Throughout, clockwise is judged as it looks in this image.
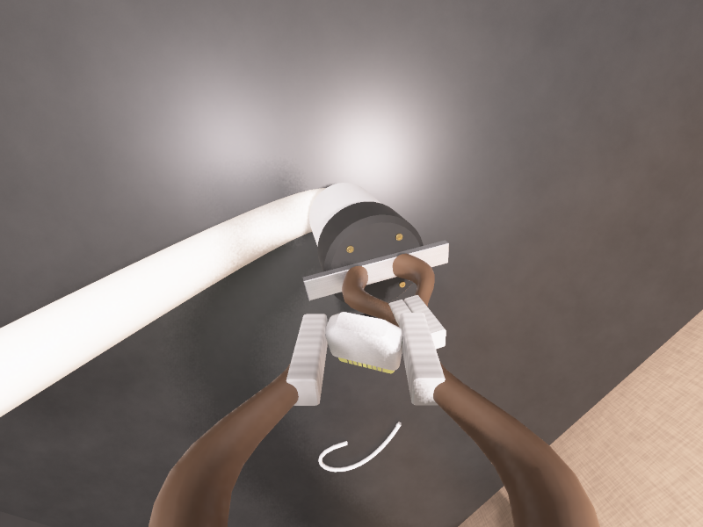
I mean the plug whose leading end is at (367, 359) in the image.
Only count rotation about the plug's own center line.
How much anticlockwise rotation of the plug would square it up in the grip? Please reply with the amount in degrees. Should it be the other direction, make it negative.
16.0
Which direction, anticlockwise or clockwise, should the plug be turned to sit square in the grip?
Anticlockwise
